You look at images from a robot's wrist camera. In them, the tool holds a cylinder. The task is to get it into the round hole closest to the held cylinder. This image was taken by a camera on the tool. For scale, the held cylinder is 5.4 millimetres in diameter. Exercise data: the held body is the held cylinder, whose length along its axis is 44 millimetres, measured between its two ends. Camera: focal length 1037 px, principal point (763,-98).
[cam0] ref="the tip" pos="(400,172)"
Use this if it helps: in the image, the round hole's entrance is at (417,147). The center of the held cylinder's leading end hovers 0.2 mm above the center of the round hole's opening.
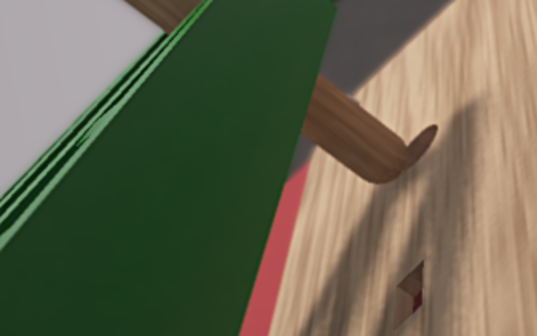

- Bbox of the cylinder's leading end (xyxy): [391, 162, 408, 182]
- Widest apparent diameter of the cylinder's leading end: 26 px
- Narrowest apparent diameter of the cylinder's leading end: 8 px
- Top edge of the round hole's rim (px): (436,124)
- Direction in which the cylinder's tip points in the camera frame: [0.62, 0.68, 0.39]
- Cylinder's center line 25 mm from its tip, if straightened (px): (197,22)
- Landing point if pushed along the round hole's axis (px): (401,172)

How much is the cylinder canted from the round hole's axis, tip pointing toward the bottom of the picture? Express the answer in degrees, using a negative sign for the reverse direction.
1

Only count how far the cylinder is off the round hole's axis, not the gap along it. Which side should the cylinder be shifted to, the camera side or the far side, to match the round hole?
The far side, 1.2 mm.

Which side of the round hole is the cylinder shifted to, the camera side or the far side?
The camera side, 1.2 mm.
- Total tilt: 1°
